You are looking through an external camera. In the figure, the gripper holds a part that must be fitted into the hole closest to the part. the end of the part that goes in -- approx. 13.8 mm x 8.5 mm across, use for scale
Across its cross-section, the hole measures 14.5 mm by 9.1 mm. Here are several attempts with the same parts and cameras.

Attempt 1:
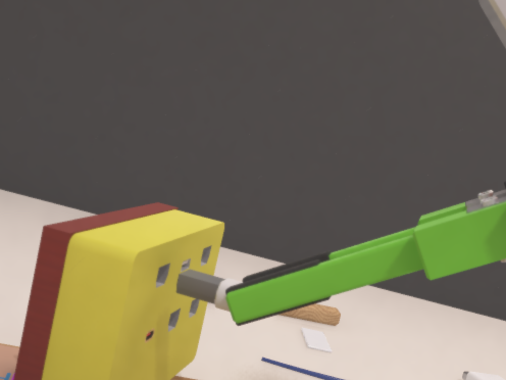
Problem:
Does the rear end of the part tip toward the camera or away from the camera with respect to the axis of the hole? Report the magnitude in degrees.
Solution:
0°
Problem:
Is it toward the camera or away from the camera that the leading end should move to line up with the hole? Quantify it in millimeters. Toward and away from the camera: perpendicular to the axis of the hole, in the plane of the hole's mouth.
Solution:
0.0 mm
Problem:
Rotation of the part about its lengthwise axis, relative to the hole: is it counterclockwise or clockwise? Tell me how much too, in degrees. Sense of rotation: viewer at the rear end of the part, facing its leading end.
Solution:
0°
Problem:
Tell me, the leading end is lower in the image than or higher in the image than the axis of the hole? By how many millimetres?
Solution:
0.0 mm
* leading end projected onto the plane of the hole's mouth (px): (162,275)

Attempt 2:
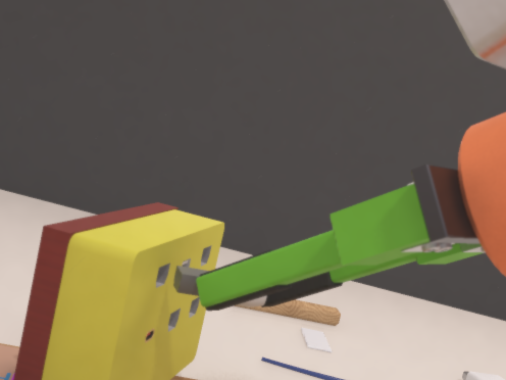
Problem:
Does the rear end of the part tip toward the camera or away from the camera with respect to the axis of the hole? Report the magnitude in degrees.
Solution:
away, 27°
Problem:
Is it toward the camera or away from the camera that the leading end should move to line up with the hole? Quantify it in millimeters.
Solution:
away, 3.1 mm
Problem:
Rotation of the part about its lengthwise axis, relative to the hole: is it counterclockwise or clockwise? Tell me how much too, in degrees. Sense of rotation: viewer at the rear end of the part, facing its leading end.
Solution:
0°
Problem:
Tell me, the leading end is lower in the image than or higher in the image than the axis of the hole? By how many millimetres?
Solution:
higher, 0.1 mm
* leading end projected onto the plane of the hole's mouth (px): (160,274)

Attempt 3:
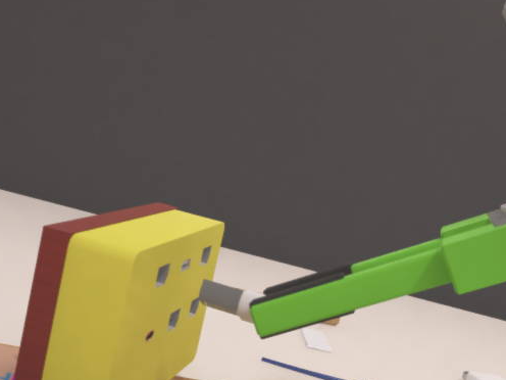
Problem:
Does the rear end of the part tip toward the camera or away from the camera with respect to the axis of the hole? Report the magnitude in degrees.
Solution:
toward, 2°
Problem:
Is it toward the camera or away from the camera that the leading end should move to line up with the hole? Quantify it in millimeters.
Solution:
toward, 2.1 mm
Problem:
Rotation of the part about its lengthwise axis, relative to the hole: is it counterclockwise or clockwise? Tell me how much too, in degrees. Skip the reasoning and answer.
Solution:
clockwise, 25°
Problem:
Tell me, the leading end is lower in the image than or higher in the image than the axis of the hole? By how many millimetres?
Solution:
lower, 2.1 mm
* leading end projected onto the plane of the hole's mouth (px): (162,280)
